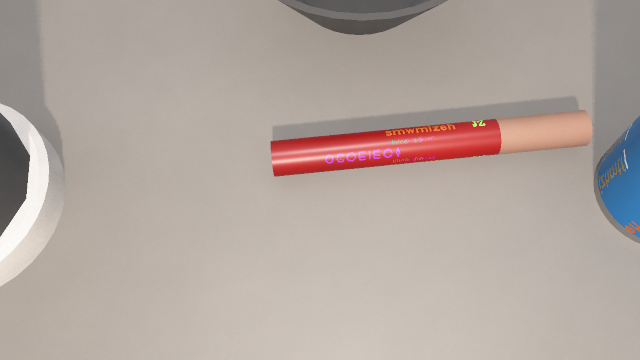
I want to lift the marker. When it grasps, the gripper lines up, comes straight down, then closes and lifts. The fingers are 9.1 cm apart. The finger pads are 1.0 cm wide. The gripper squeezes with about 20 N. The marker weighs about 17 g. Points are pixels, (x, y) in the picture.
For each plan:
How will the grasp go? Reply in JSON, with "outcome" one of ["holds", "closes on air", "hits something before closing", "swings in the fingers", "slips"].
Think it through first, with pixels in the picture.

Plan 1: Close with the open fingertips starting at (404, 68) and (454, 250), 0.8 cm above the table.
Way in: a finger hits the bowl at (403, 11).
Answer: {"outcome": "hits something before closing"}
